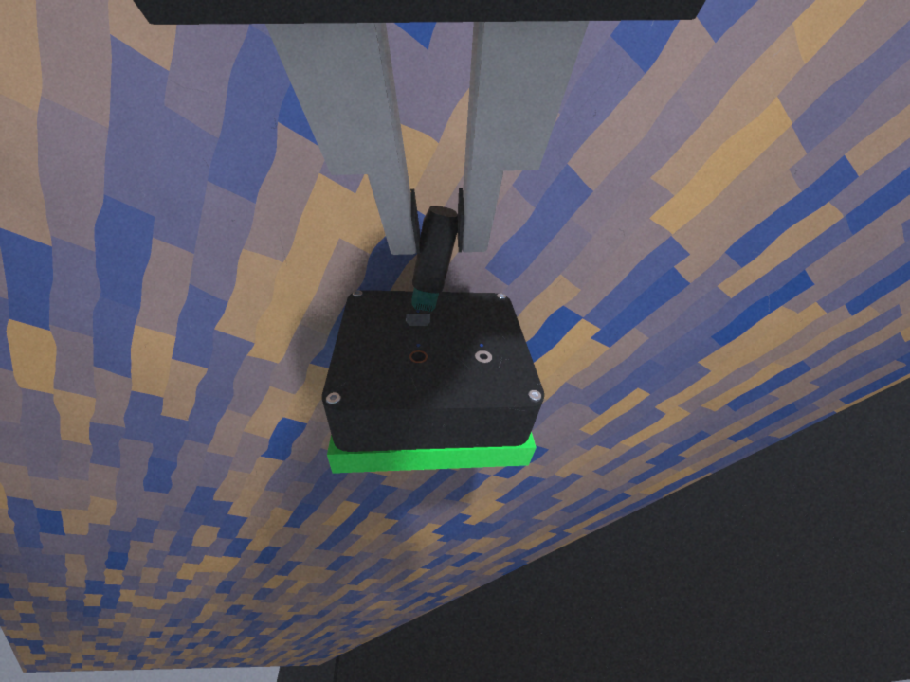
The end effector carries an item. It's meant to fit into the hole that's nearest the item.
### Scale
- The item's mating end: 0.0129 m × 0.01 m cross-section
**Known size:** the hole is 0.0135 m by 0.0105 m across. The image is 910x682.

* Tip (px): [423, 305]
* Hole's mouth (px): [418, 320]
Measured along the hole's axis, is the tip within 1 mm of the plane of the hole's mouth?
No
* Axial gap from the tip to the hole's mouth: 8.1 mm
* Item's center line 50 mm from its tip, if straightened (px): [425, 213]
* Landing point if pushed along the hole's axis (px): [423, 317]
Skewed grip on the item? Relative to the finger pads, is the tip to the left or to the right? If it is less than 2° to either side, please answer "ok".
Left
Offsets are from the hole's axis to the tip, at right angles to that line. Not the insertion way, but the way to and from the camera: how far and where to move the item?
2.7 mm closer to the camera
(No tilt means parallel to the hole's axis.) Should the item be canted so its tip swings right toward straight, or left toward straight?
Right
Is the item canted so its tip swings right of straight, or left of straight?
Left
